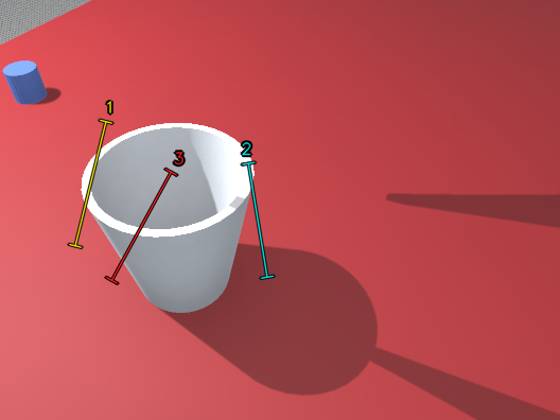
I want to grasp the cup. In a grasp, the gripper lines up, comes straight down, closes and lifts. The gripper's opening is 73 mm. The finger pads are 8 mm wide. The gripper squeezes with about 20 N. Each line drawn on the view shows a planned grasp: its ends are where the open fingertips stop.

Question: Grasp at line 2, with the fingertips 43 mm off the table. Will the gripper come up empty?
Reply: Yes
